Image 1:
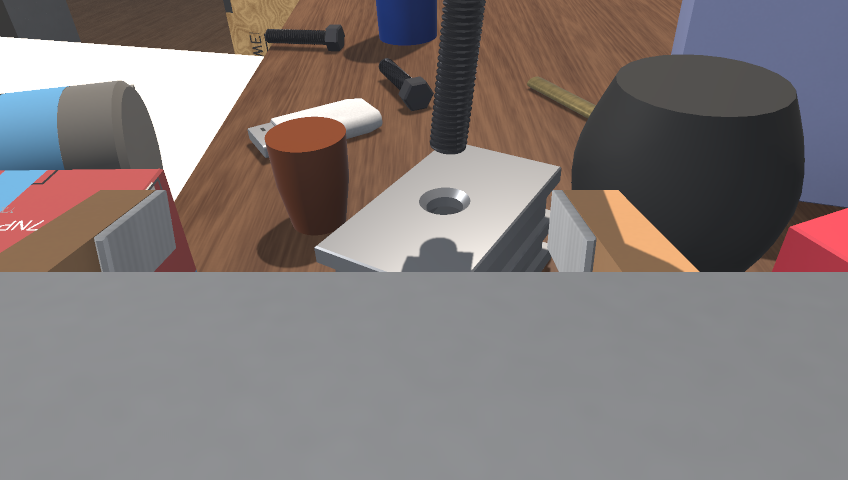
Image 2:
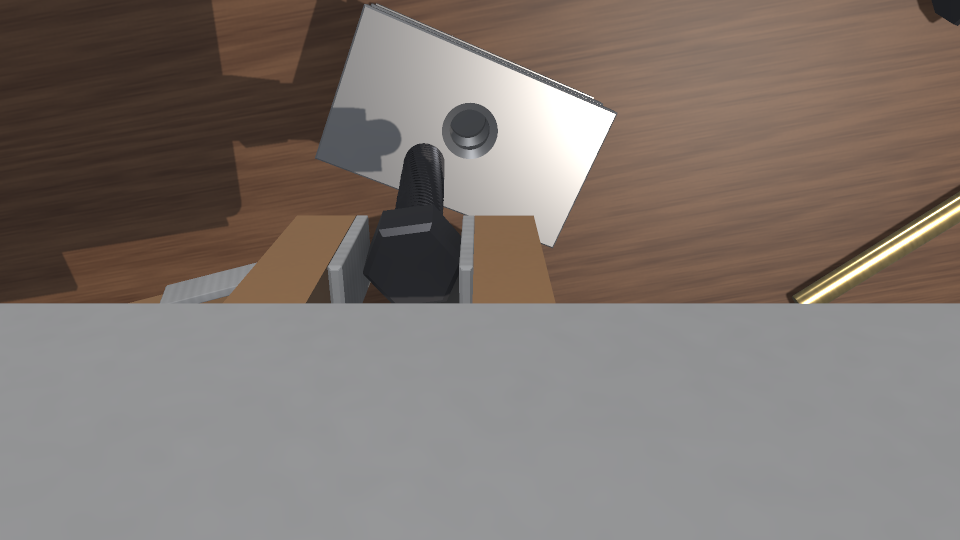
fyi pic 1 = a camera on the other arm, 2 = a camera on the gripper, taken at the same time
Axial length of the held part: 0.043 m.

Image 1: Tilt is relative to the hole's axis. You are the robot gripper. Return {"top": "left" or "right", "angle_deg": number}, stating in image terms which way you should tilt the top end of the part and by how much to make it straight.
{"top": "left", "angle_deg": 6}

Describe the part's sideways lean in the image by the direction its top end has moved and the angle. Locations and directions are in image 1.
Right, 6°

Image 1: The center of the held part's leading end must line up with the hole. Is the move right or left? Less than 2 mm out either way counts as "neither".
neither

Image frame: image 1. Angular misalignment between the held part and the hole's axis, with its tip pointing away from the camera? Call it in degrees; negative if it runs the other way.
1

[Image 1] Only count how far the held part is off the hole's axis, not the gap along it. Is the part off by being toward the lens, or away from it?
Toward the lens, 10 mm.

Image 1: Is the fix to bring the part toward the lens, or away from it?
Away from the lens, 10 mm.
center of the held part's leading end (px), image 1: (447, 146)
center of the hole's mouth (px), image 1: (444, 200)
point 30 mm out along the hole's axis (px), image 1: (442, 81)
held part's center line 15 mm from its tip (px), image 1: (455, 77)
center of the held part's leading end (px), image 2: (424, 161)
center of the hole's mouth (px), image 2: (469, 131)
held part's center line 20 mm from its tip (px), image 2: (420, 202)
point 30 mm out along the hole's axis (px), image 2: (476, 162)
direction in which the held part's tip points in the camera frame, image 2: [-0.04, -0.48, 0.87]
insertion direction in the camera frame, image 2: [-0.05, -0.38, 0.92]
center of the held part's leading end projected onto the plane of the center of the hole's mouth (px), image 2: (426, 141)
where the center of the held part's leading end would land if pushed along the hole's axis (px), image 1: (448, 223)
